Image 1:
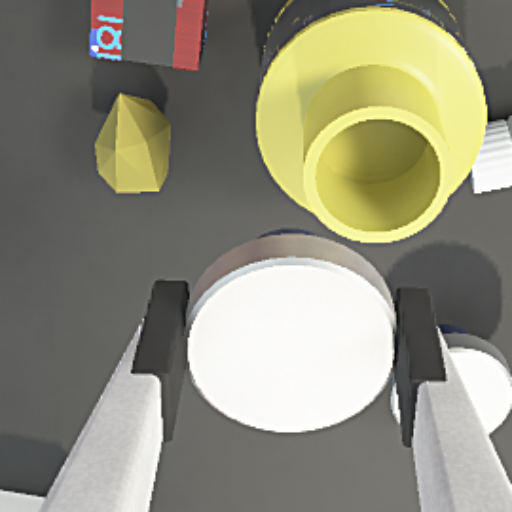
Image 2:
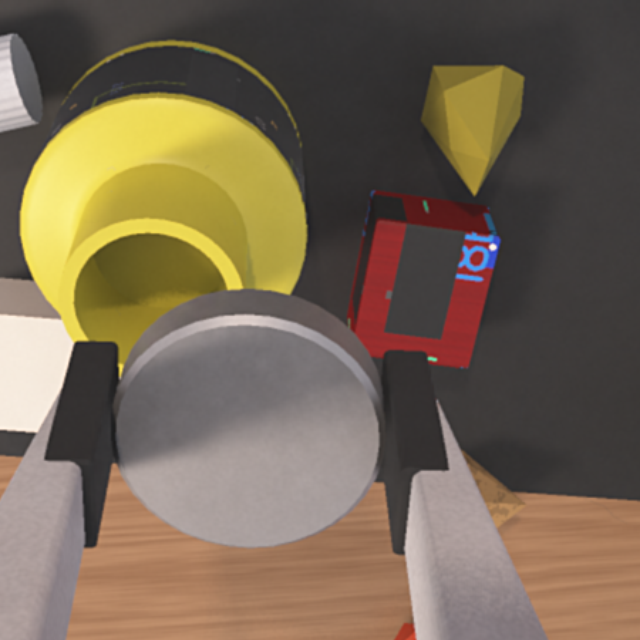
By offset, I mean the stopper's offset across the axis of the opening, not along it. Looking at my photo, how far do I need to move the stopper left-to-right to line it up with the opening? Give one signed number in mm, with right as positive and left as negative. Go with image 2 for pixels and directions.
-18.2 mm
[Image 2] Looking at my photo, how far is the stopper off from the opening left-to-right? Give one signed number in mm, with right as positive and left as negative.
+18.2 mm
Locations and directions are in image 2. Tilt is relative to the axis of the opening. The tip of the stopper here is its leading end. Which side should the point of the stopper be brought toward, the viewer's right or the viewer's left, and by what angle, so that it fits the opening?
The viewer's left, 2°
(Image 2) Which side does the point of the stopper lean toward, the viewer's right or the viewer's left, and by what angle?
The viewer's right, 2°
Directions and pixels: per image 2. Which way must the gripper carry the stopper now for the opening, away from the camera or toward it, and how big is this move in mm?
Away from the camera, 9.5 mm.
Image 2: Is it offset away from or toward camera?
Toward
